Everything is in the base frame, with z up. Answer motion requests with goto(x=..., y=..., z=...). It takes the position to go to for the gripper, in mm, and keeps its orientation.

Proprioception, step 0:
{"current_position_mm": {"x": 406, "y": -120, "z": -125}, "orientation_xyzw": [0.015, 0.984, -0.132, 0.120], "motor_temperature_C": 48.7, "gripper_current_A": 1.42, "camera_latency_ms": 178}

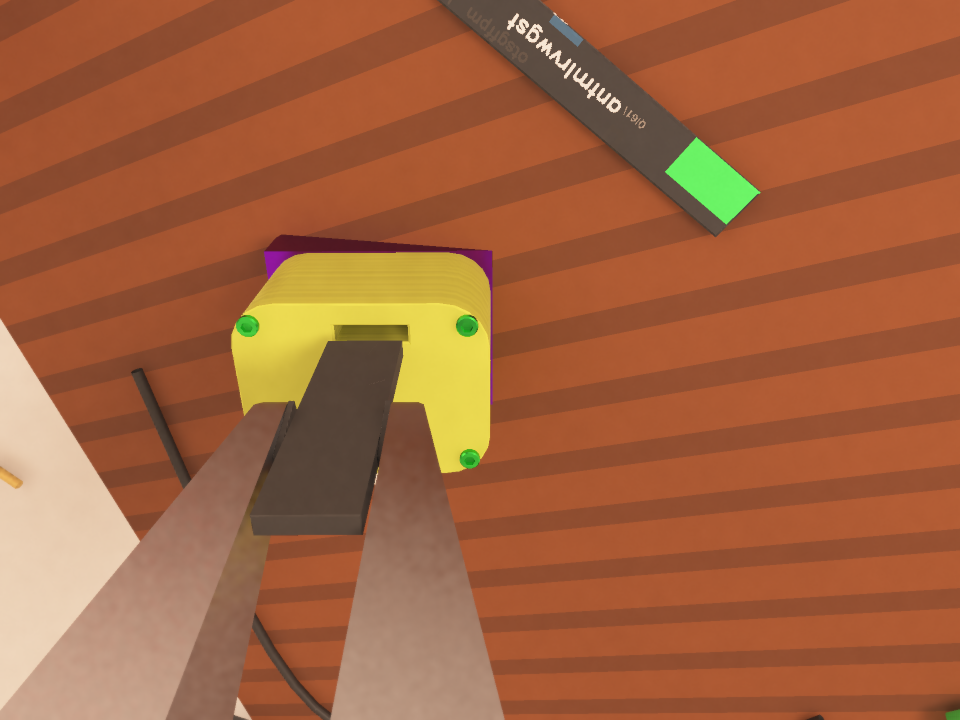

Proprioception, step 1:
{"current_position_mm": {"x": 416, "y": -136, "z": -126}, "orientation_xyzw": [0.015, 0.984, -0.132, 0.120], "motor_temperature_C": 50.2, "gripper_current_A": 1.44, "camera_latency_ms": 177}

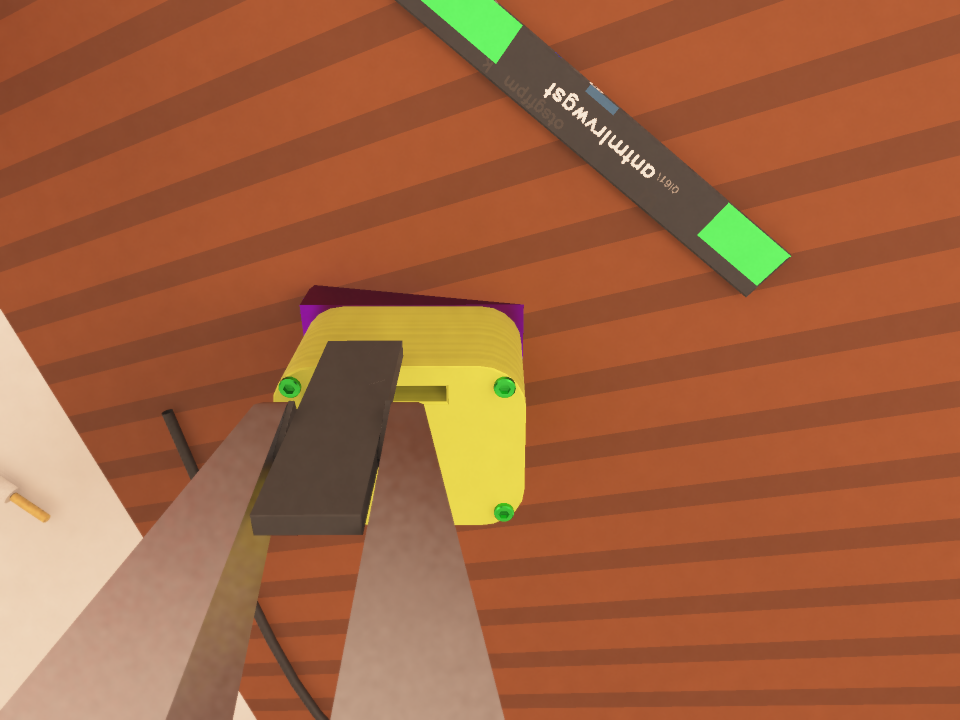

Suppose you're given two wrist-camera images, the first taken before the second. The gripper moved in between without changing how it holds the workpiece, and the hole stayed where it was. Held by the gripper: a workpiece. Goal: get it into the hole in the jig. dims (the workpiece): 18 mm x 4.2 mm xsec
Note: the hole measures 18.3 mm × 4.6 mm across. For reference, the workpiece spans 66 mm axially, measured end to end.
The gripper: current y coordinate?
-136 mm

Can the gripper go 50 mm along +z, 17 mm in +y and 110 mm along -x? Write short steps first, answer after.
Now at {"x": 416, "y": -136, "z": -126}
Move by {"x": -110, "y": 17, "z": 50}
x: 416 - 110 = 306
y: -136 + 17 = -119
z: -126 + 50 = -76
=> goto(x=306, y=-119, z=-76)

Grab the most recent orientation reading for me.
[0.015, 0.984, -0.132, 0.120]
